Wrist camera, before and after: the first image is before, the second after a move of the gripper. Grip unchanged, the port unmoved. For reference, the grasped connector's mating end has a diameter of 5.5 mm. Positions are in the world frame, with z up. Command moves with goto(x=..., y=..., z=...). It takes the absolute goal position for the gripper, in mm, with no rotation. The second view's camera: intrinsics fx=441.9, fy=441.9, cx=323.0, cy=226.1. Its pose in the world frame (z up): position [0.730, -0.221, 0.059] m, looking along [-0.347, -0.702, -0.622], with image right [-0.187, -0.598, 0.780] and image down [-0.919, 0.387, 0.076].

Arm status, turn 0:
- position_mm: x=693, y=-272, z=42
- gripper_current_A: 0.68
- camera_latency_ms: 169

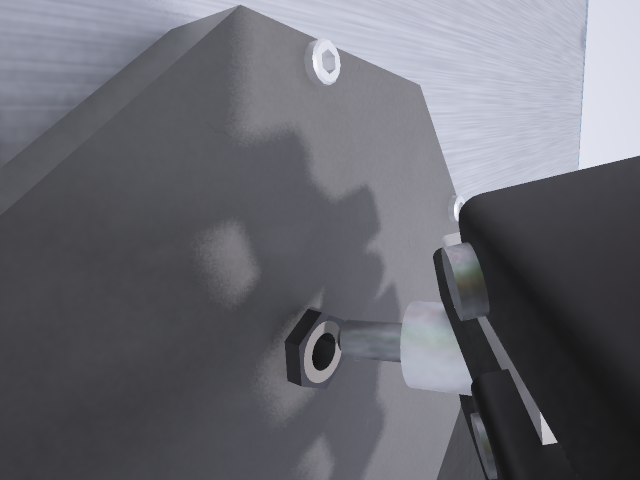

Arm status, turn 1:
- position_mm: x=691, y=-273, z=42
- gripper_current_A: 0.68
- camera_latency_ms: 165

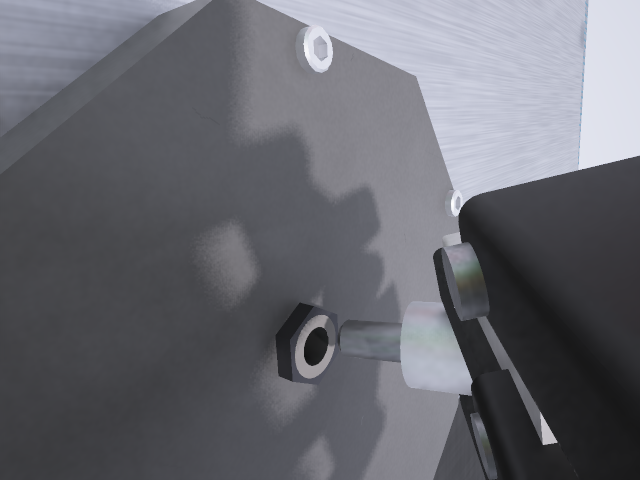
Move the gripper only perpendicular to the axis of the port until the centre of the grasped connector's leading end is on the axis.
goto(x=691, y=-270, z=42)
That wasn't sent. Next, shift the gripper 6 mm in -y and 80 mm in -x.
goto(x=611, y=-279, z=42)
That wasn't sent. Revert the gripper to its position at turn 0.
goto(x=693, y=-272, z=42)
